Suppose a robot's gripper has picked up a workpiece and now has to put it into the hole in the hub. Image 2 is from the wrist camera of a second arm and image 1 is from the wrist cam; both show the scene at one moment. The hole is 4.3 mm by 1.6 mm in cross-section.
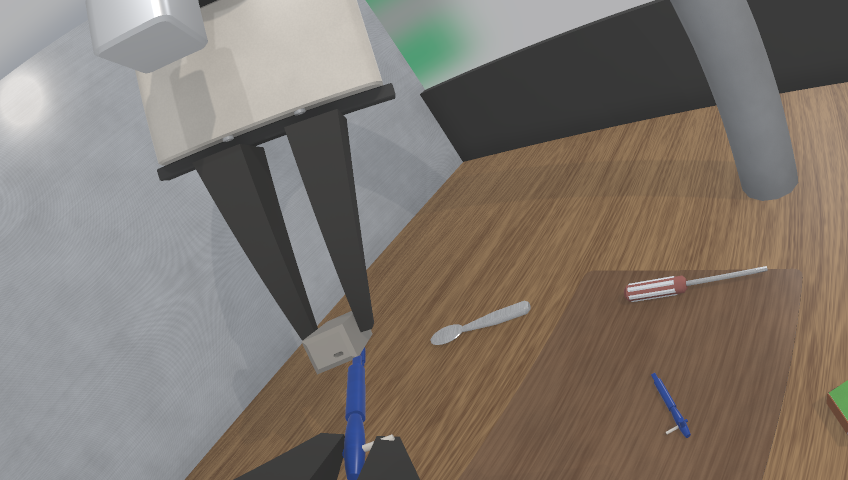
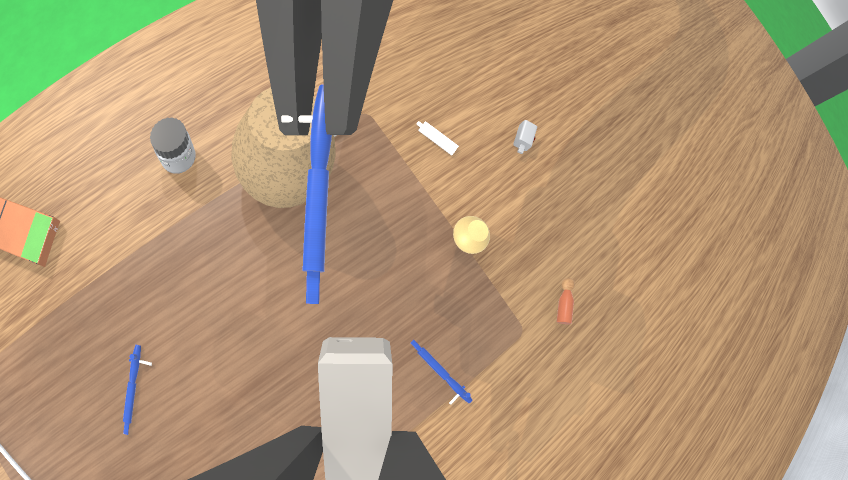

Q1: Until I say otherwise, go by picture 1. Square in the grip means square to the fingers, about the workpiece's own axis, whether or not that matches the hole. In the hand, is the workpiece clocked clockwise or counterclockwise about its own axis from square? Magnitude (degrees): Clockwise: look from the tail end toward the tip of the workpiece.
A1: 24.0° counterclockwise
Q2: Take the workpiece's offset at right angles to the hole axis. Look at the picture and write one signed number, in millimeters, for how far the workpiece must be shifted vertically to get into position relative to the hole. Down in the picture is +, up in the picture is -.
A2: +1 mm
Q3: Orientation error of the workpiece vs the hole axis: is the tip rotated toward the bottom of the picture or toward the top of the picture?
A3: Up
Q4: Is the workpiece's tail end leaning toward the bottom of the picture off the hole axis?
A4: Yes
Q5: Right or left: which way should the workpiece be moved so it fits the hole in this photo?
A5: left
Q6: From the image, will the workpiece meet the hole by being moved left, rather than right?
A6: Yes
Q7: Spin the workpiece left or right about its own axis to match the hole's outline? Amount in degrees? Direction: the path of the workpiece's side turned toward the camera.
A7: 0.1° left
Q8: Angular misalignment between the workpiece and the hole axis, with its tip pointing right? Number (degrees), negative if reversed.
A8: -6.7
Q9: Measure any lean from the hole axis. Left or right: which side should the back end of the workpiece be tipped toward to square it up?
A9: Left
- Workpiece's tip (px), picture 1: (357, 357)
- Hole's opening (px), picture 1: (338, 354)
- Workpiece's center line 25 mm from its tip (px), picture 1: (355, 394)
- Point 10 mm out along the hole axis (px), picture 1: (333, 360)
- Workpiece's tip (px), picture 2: (312, 303)
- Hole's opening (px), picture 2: (344, 340)
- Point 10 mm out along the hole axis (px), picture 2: (344, 306)
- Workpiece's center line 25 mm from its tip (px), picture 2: (316, 215)
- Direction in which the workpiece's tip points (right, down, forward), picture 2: [-0.01, 0.99, -0.14]
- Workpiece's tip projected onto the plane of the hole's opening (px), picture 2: (313, 336)
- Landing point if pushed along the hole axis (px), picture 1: (360, 351)
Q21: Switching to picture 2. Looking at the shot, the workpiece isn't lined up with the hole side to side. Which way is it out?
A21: Left
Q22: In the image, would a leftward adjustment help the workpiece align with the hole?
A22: No
